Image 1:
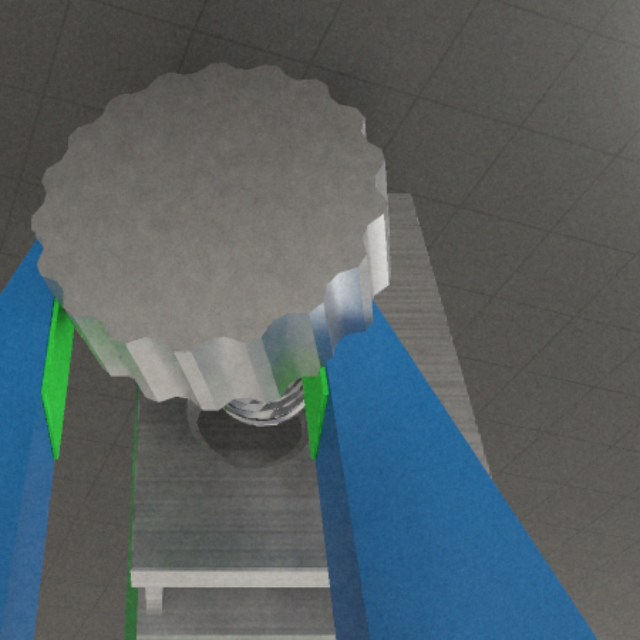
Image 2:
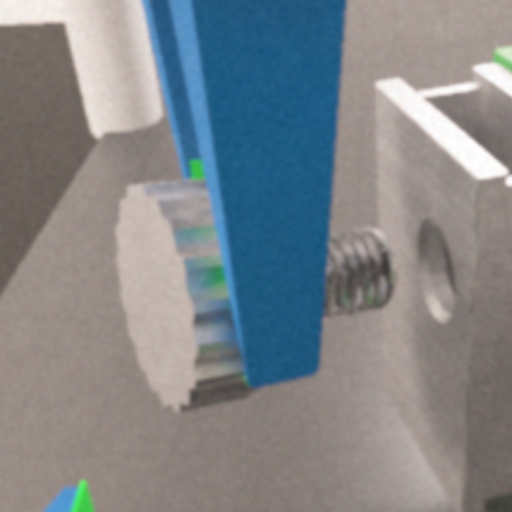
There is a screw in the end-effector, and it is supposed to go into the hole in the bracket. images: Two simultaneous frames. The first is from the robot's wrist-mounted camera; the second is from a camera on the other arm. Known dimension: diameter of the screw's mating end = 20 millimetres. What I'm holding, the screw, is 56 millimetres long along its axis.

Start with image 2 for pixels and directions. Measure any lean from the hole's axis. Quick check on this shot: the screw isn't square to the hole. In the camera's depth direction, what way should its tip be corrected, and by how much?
Toward the camera, 16°
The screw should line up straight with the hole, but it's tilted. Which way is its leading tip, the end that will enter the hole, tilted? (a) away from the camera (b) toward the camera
a
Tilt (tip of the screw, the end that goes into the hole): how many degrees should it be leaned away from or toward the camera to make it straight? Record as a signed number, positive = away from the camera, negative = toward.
-16°
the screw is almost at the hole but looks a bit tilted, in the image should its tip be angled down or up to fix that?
its tip should be angled up.
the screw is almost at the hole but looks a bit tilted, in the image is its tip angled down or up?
its tip is angled down.
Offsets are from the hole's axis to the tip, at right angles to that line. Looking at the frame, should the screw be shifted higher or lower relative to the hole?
Lower
